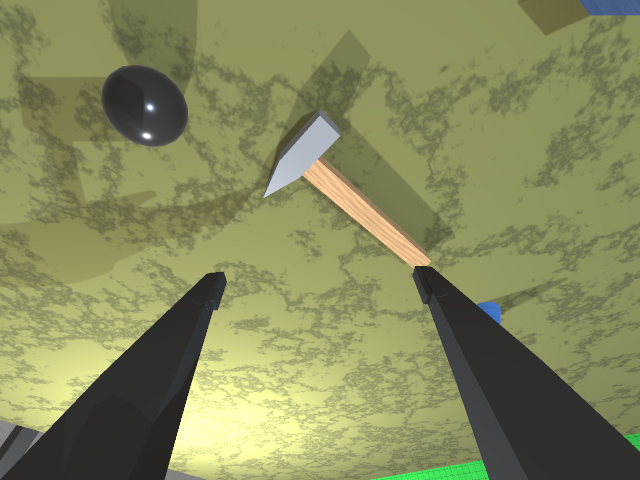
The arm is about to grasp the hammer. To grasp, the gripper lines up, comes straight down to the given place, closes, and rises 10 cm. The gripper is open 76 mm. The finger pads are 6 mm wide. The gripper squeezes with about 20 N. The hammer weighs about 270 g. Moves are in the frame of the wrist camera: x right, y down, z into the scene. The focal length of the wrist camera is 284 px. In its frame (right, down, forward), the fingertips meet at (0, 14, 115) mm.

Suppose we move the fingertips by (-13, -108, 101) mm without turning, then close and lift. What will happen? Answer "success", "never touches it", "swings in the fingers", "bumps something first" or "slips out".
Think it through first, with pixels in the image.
Open fingertips: (252, 116) and (351, 114)
Their height above the table: 10 mm
Way in: clear.
The fingers overlap it by 11 mm from their tips.
They meet a corner or a slope.
That's too steep for friction to hold.
Answer: slips out

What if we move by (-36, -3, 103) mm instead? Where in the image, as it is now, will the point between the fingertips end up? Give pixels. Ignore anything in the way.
(272, 253)

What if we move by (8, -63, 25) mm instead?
(335, 139)

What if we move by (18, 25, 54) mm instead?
(350, 304)

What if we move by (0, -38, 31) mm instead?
(319, 191)
